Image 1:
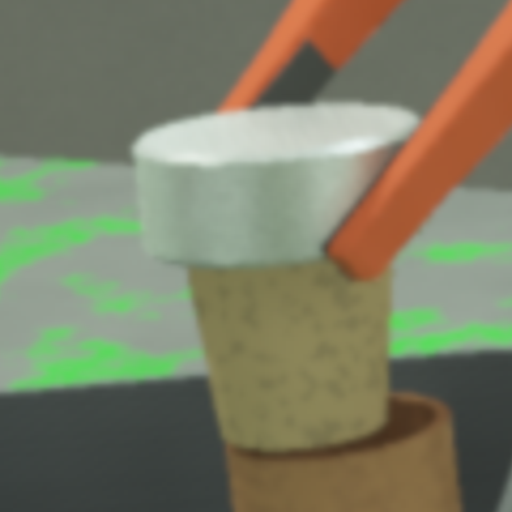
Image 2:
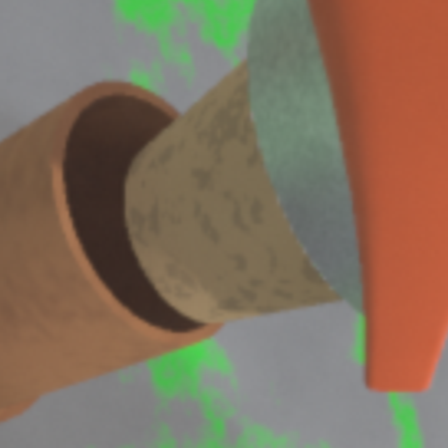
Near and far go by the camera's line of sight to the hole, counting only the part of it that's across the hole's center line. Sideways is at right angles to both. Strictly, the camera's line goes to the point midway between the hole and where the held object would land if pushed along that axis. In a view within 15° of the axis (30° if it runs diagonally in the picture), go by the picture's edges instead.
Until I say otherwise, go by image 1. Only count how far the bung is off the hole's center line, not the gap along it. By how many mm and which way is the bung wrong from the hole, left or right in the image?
4.8 mm left
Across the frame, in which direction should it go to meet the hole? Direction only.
right
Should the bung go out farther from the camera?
Yes
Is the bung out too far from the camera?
No
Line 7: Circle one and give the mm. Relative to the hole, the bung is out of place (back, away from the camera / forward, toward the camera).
Forward, toward the camera, 2.5 mm
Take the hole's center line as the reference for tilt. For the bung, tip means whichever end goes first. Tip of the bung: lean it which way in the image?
Right
